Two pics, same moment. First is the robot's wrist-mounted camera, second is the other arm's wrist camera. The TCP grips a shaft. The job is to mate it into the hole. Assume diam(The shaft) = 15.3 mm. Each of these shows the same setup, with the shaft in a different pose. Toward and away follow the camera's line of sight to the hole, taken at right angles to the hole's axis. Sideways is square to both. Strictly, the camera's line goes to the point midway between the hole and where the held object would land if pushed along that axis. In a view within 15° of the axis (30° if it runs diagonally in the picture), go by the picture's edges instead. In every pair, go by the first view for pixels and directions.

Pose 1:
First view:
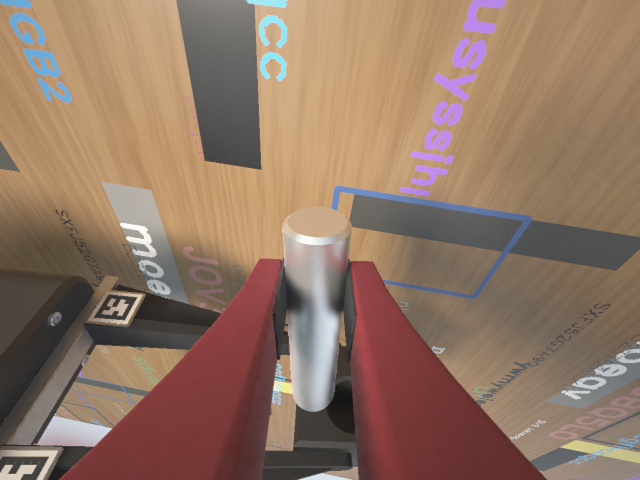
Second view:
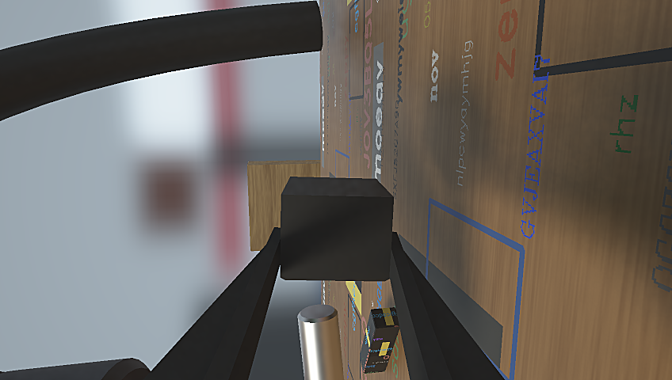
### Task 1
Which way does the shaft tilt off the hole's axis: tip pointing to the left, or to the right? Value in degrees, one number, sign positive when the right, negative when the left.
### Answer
+5

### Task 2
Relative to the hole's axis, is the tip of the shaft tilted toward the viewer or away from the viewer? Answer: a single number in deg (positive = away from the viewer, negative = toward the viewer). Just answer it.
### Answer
-6

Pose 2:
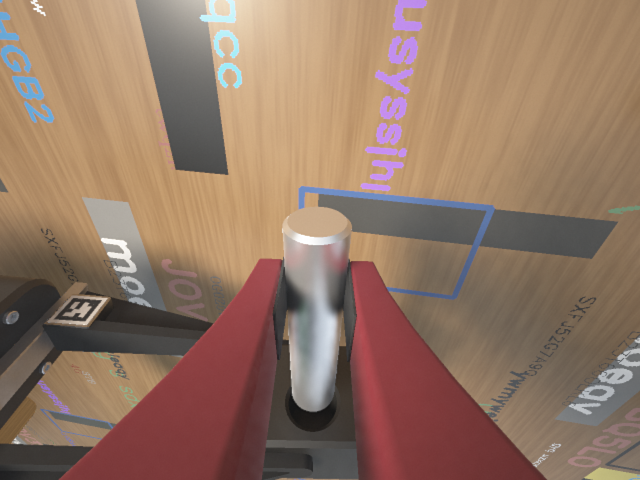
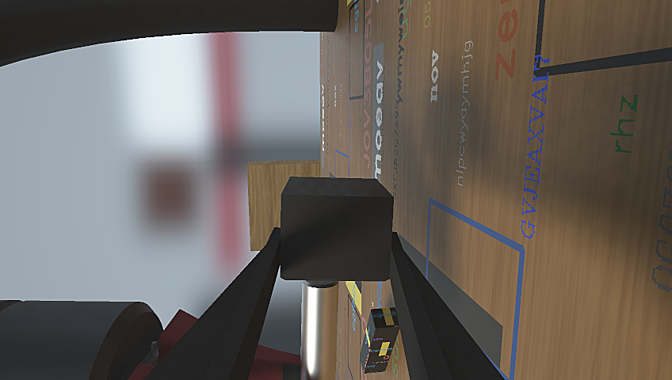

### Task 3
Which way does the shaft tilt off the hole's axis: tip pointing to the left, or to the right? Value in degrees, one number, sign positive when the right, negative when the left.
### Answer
0

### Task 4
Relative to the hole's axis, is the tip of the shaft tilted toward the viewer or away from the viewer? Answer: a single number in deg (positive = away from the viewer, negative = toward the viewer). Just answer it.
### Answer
0

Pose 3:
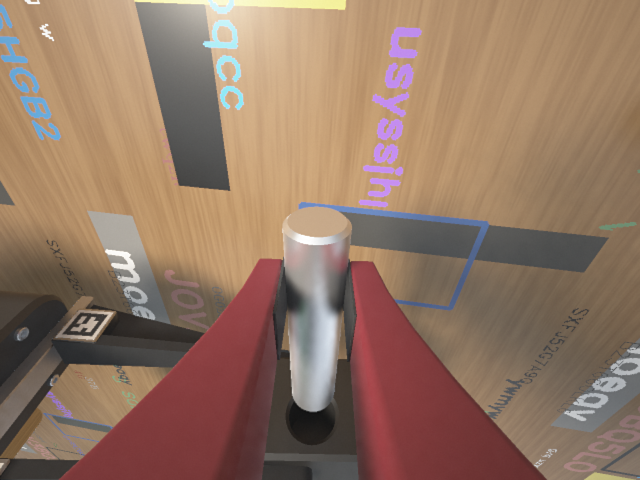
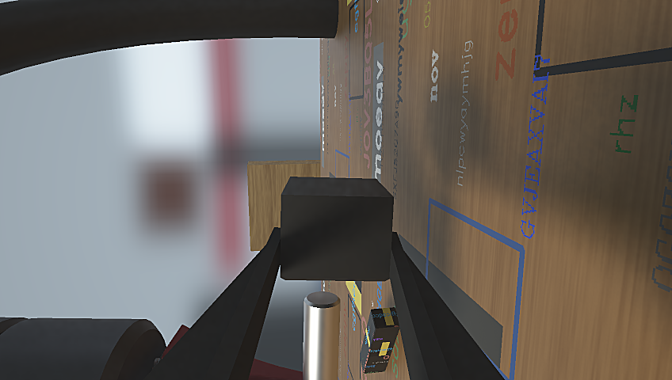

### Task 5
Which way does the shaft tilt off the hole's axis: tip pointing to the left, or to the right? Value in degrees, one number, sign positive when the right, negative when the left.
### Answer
0

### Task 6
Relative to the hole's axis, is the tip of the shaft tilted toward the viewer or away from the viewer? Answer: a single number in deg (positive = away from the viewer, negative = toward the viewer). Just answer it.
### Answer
0

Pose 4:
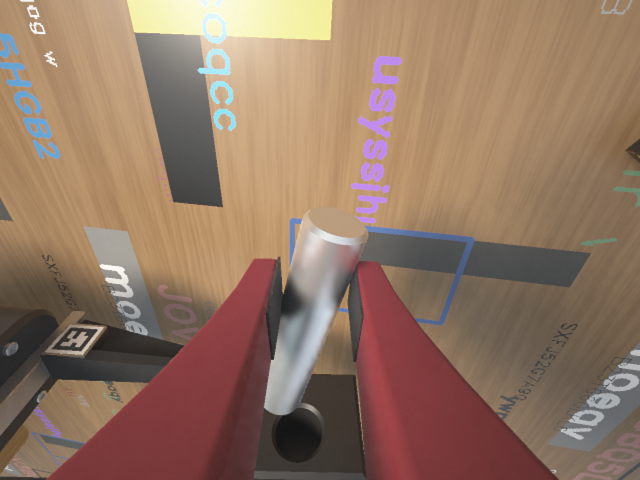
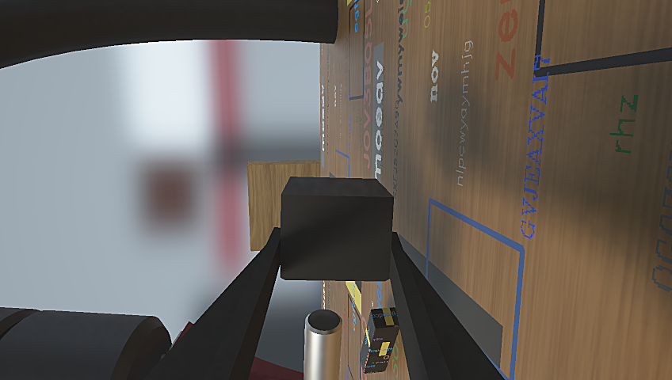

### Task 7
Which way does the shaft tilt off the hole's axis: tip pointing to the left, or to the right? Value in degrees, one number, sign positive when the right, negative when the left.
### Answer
-13

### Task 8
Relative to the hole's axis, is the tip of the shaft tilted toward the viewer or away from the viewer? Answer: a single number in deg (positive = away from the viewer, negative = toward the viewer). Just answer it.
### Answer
+3

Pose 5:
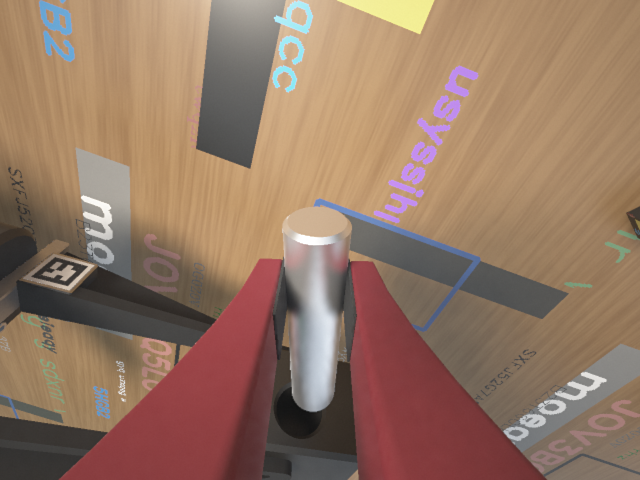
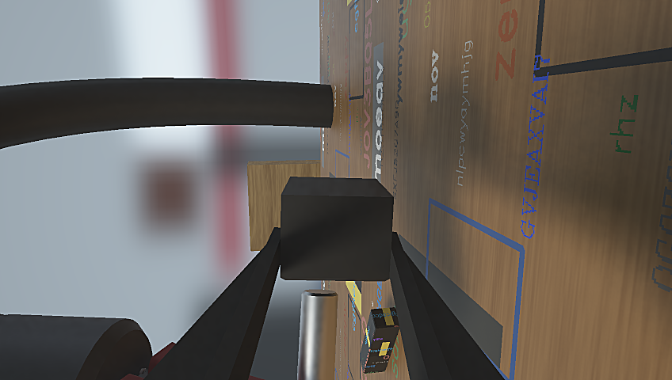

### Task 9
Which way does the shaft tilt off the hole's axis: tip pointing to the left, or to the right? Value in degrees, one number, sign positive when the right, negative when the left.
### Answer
+13

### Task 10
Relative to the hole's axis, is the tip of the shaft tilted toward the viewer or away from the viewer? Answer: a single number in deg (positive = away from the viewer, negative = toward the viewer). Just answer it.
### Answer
+9
